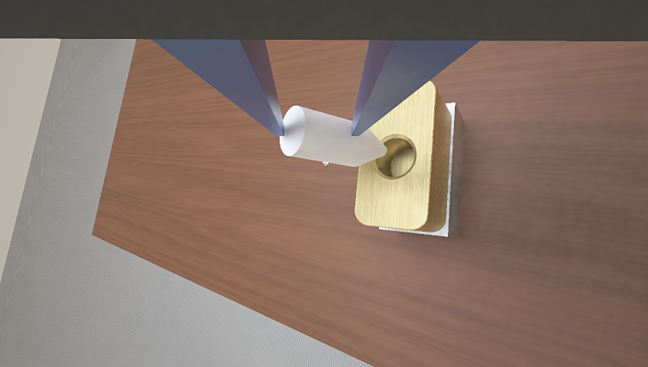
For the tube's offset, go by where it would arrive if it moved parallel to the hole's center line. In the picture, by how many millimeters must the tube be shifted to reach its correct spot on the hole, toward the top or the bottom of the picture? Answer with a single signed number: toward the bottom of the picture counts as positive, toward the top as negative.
+2 mm

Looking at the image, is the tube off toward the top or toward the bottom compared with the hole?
It's off toward the top of the image.

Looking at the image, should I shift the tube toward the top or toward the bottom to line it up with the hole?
Shift it toward the bottom of the image.

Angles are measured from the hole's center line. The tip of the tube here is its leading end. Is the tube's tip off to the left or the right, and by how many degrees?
The right, 21°

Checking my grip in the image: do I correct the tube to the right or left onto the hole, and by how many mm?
Right, 3 mm
